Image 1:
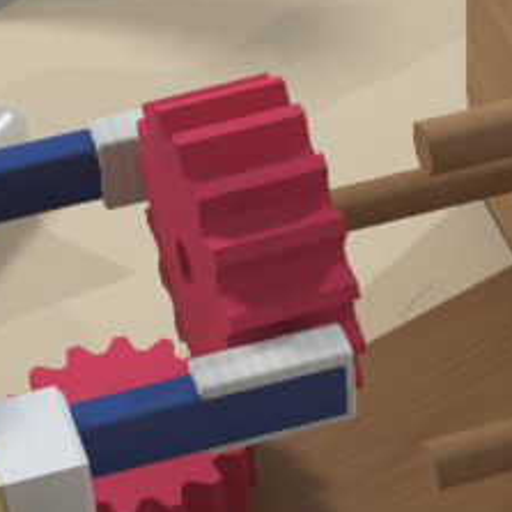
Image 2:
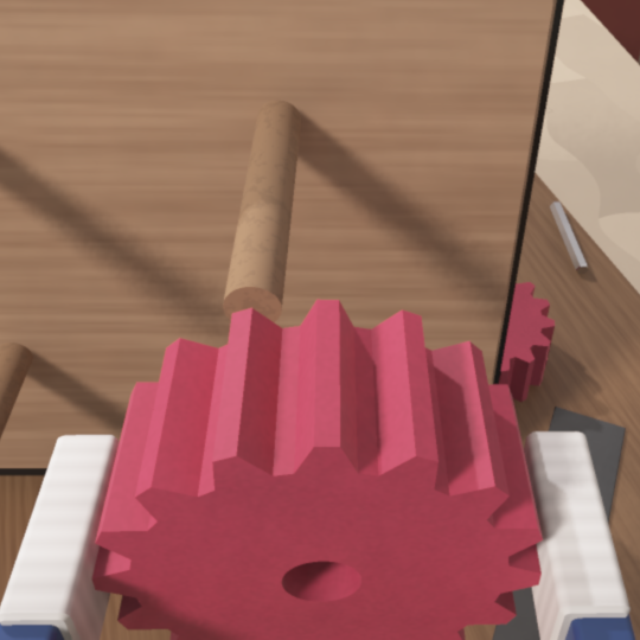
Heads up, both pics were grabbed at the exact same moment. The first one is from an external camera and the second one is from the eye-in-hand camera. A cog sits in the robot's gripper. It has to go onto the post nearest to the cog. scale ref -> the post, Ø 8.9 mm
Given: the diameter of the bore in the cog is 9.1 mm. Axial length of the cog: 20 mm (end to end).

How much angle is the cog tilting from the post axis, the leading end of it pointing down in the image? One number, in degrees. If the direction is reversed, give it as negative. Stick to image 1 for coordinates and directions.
-1
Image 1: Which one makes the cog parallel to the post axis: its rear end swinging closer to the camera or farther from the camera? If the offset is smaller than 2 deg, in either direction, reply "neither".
neither
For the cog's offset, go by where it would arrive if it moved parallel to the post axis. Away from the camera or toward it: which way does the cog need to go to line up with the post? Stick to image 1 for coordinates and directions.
away
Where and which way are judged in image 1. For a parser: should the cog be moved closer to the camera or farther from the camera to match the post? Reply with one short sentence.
It should be moved farther from the camera.
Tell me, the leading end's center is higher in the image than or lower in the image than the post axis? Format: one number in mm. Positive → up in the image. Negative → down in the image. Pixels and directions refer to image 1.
-9
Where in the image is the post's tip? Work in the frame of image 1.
x=422, y=149
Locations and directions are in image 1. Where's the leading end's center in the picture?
x=309, y=235
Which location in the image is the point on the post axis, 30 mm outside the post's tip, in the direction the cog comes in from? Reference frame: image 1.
x=238, y=193
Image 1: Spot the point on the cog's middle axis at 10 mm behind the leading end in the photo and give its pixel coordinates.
x=246, y=252
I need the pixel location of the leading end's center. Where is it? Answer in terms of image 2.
x=323, y=437
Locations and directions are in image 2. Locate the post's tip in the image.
x=252, y=308
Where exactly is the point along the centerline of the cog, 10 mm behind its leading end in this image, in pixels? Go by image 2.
x=322, y=505
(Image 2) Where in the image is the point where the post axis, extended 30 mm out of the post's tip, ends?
x=227, y=481
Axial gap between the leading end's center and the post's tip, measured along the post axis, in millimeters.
22 mm
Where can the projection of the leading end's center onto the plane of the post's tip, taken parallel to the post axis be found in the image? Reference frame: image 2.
x=328, y=315
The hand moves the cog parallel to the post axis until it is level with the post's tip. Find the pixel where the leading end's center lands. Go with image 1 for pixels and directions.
x=446, y=202
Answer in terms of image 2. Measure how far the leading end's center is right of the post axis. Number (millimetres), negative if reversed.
12
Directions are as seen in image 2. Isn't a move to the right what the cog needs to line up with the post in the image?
No
